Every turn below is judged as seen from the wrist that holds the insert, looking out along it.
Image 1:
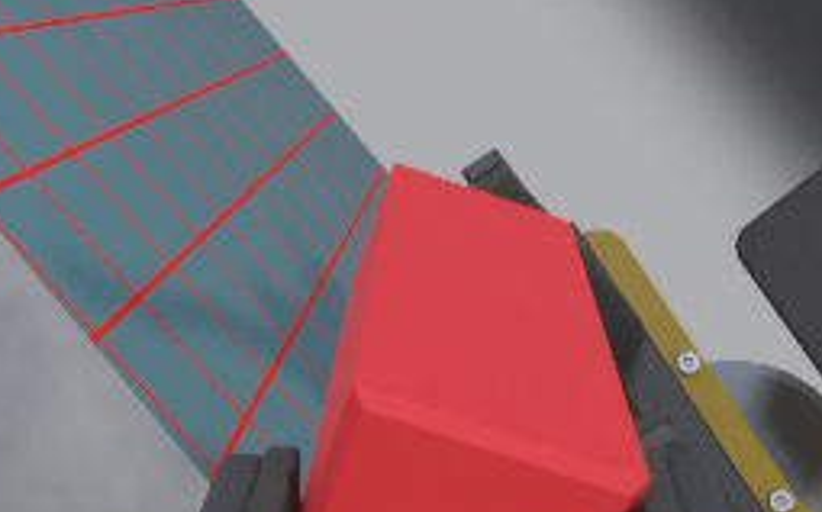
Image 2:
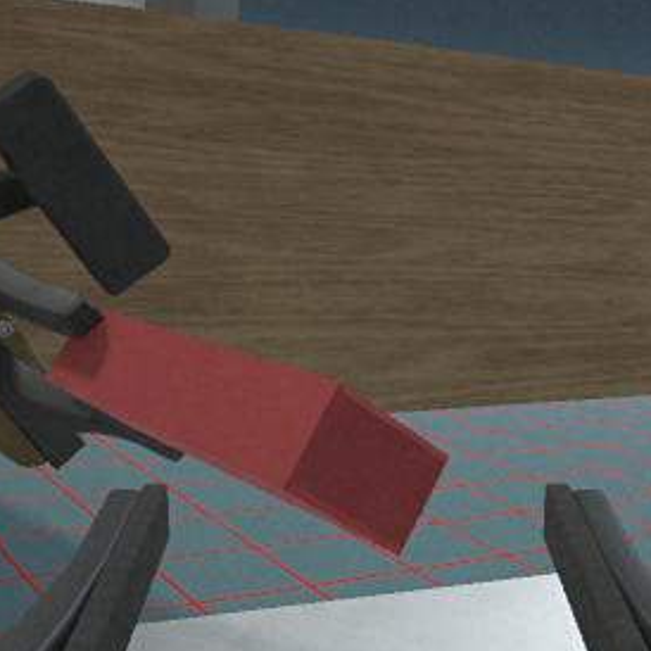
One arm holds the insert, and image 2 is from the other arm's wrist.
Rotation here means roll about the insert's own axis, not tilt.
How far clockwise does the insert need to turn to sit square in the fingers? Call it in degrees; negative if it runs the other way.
-19
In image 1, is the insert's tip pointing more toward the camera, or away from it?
away
